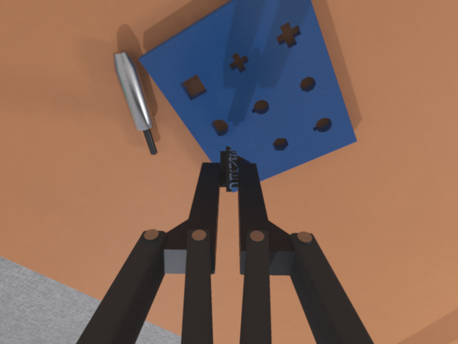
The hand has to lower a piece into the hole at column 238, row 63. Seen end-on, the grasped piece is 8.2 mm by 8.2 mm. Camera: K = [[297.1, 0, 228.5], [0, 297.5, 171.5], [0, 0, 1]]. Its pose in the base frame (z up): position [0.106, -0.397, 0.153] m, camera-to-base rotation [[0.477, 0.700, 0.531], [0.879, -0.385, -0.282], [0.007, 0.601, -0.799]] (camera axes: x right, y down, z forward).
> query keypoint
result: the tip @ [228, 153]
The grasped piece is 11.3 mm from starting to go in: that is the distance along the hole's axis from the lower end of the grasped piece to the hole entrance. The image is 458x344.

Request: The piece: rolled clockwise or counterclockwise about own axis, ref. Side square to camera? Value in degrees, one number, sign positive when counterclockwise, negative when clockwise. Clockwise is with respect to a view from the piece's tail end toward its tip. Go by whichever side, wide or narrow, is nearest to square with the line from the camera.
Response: -2
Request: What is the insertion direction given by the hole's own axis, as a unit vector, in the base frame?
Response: [0.00, 0.00, -1.00]
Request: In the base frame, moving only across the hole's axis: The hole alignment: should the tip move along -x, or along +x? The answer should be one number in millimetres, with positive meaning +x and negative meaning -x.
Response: -34.3
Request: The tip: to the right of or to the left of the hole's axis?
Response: Left
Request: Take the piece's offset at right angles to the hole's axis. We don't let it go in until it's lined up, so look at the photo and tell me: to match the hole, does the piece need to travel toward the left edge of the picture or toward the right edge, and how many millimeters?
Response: Toward the right edge, 6.9 mm
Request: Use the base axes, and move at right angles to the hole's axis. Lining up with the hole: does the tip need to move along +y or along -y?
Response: +y
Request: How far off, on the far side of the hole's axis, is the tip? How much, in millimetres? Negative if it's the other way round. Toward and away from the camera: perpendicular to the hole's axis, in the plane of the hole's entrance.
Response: 41.4
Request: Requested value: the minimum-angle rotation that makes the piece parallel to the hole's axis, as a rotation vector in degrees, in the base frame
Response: [0, -1, 0]
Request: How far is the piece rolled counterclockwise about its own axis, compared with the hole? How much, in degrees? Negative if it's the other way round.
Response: -29
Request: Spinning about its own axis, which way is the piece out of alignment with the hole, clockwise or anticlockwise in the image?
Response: It's out clockwise.
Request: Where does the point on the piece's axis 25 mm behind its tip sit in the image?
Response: [229, 184]
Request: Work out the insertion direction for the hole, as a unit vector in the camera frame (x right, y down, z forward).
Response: [-0.01, -0.60, 0.80]
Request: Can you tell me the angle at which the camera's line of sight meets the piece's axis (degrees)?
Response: 34°
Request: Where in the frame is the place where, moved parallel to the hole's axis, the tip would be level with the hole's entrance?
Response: [228, 141]
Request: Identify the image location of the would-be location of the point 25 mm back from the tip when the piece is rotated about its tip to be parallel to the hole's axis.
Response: [228, 184]
